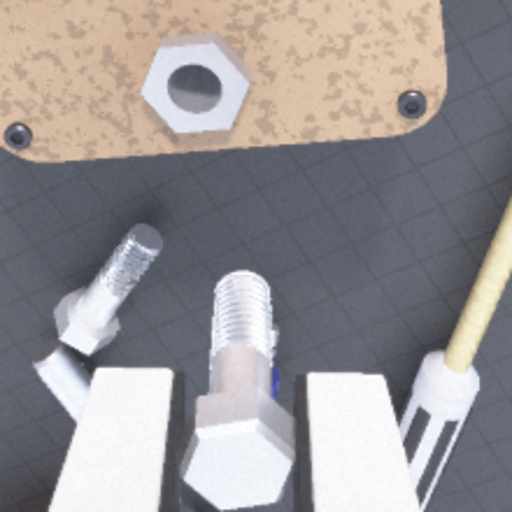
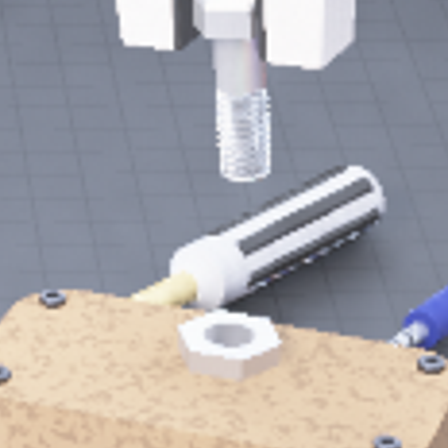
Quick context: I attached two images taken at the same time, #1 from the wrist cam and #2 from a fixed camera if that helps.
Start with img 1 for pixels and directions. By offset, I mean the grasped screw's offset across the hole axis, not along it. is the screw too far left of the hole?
no
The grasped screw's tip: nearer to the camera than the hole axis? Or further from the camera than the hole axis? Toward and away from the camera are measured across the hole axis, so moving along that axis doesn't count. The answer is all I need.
further
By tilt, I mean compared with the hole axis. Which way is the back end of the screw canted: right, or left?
It's canted right.
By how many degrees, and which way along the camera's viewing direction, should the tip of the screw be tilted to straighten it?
3° toward the camera
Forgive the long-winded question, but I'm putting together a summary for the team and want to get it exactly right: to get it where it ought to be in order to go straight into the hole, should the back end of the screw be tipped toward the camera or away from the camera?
Away
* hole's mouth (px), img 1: (194, 89)
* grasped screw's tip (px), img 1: (242, 292)
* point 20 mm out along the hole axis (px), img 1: (169, 164)
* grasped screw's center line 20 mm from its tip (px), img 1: (240, 399)
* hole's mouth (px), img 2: (229, 334)
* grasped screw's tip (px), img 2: (246, 172)
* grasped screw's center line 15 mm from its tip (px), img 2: (241, 84)
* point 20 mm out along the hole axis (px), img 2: (236, 218)
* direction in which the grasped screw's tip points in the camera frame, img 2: [0.10, 0.87, 0.48]
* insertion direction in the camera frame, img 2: [0.00, 0.86, 0.51]
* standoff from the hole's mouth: 1.6 cm
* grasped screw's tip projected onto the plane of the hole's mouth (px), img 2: (241, 263)
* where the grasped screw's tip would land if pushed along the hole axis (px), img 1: (255, 223)
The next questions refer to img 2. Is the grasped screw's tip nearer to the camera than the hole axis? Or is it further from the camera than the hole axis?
further
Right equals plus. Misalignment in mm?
1 mm
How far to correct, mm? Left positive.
1 mm
